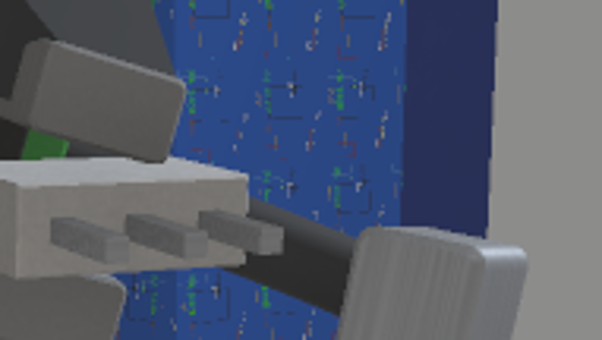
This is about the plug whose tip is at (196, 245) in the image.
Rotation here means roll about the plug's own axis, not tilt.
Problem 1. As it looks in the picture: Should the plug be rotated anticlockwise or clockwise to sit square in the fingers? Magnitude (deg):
clockwise, 15.6°
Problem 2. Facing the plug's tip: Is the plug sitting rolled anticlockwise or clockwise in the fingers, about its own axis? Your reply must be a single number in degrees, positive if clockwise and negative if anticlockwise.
-15.6
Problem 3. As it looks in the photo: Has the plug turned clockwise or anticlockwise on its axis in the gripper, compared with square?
anticlockwise
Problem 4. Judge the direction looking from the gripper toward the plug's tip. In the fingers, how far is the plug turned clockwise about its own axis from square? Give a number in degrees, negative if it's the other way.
+15.6
